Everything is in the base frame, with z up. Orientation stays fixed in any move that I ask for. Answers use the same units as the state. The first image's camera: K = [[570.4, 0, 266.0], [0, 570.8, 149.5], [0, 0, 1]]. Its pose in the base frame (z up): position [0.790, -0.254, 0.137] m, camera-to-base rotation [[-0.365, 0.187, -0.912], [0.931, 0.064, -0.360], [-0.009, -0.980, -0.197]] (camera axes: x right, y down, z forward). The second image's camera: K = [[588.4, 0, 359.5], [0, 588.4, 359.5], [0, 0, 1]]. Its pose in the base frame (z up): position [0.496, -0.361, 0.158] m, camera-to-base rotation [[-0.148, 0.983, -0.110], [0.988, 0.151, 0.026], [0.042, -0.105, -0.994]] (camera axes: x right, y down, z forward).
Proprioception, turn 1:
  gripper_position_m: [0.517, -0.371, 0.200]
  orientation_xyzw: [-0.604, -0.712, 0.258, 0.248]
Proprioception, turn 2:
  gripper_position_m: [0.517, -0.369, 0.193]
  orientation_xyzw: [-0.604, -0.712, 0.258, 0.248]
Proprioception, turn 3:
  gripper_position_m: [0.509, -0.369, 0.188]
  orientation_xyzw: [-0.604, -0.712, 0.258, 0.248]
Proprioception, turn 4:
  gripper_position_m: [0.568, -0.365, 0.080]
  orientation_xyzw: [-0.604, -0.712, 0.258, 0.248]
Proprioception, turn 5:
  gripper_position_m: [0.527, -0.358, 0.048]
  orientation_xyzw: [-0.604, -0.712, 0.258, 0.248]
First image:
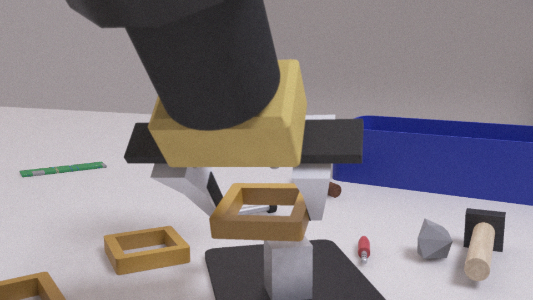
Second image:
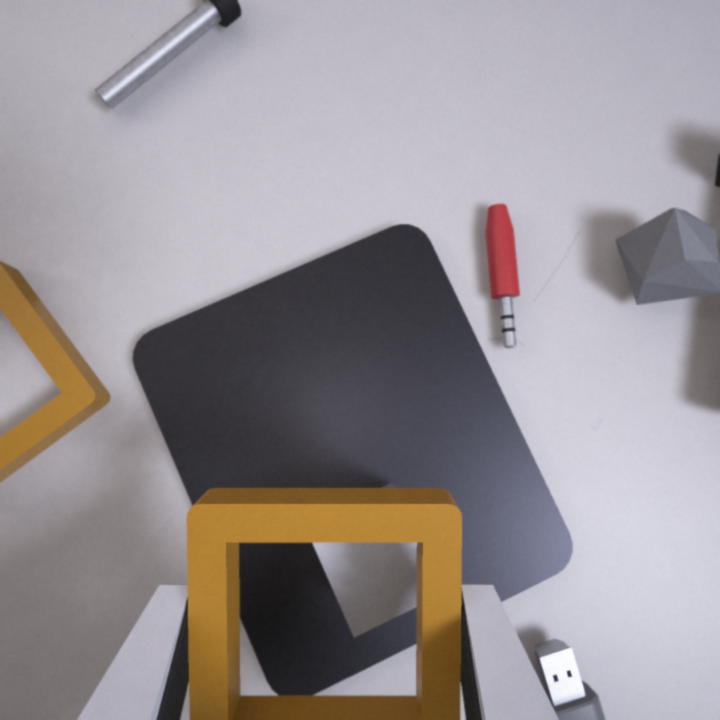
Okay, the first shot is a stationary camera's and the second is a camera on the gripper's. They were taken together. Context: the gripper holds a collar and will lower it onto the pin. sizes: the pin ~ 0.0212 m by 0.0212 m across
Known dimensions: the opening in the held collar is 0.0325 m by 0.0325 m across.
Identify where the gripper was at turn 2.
[0.517, -0.369, 0.193]

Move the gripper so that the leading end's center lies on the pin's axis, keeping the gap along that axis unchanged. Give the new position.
[0.521, -0.348, 0.048]

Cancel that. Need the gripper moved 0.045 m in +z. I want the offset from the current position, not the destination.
[0.000, 0.000, 0.045]

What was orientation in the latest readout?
[-0.604, -0.712, 0.258, 0.248]
